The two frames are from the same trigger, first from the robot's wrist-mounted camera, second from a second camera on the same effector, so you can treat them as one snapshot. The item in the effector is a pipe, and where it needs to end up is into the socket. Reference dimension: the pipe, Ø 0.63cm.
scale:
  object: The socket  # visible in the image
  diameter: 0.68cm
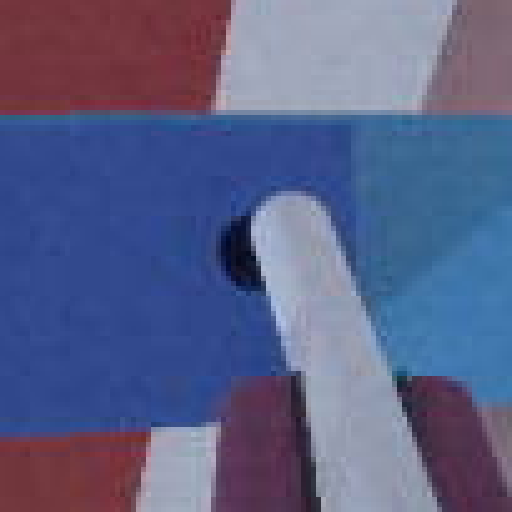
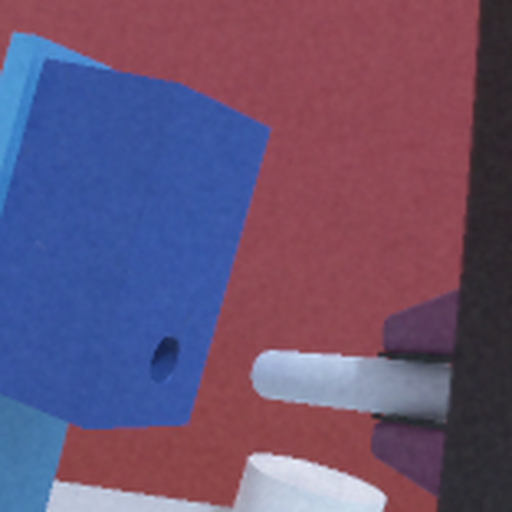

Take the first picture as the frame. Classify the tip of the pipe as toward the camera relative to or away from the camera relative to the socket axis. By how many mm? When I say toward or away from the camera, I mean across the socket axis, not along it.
Toward, 2.7 mm
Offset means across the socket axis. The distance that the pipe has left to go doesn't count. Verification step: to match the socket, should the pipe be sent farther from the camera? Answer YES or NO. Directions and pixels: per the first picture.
YES
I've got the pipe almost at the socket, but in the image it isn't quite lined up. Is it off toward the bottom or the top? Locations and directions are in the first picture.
top
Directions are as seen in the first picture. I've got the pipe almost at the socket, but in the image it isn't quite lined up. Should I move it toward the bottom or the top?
bottom
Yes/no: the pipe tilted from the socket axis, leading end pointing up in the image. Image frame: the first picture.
Yes
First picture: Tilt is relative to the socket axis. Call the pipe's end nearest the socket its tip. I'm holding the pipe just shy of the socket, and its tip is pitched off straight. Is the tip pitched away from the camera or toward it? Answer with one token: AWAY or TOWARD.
AWAY
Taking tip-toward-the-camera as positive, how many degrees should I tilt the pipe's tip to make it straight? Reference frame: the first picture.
11.8 degrees
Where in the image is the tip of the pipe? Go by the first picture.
(290, 228)
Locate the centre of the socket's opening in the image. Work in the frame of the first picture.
(256, 251)
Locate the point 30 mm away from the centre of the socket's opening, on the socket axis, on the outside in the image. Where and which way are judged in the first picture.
(407, 257)
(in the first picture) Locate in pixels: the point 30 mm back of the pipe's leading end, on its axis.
(361, 442)
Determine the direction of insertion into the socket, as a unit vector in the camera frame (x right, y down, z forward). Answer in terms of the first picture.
[-0.20, -0.15, 0.97]
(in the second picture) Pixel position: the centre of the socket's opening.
(165, 360)
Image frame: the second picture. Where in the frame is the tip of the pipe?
(270, 374)
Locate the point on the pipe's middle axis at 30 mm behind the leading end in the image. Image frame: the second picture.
(438, 392)
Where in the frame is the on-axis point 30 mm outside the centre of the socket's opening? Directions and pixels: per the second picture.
(363, 431)
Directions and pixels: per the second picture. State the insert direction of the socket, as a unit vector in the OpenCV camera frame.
[-0.84, -0.30, 0.45]
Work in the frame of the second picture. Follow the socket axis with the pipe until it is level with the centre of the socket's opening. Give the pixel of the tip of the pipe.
(178, 342)
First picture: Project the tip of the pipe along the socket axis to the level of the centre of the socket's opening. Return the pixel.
(227, 229)
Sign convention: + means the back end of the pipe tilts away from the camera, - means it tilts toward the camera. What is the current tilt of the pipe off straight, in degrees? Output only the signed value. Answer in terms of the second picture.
-28.1
